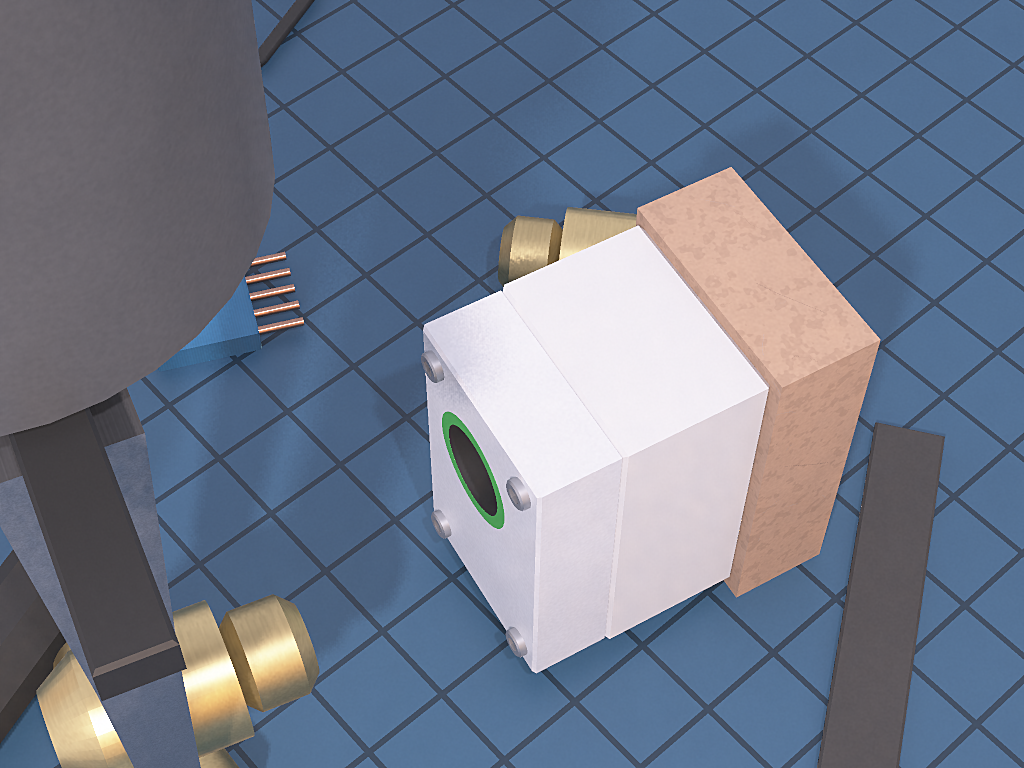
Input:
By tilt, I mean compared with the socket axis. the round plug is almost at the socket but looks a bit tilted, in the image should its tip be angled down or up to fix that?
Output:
its tip should be angled up.
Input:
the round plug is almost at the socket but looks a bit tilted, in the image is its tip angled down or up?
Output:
its tip is angled down.
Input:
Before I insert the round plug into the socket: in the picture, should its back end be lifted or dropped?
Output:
Dropped
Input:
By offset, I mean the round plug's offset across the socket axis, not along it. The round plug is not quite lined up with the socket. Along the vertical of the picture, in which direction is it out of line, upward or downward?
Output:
Downward
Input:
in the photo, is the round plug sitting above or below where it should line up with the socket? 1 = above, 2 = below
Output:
2
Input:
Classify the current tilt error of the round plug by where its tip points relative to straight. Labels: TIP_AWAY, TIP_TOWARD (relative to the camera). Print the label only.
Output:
TIP_TOWARD
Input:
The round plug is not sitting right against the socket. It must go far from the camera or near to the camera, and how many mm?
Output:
Far from the camera, by 11.0 mm.
